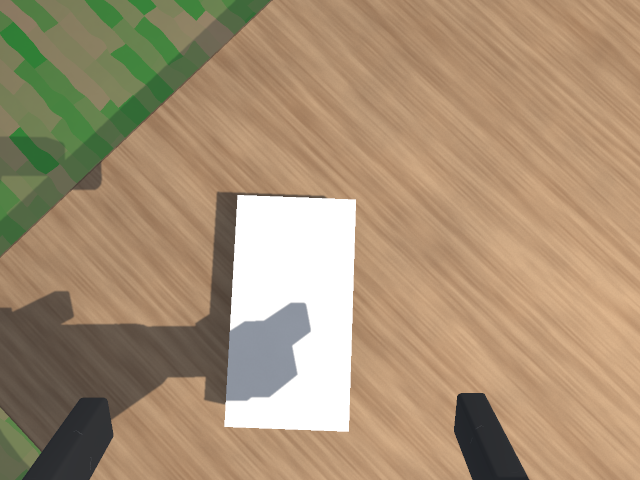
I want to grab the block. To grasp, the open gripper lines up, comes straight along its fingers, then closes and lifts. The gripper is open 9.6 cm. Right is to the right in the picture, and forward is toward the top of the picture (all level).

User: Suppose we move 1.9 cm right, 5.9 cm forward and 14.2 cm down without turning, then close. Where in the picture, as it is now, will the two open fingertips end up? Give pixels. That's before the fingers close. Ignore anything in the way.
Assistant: (250, 250) and (416, 248)

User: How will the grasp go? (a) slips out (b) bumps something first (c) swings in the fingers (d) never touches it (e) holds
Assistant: b
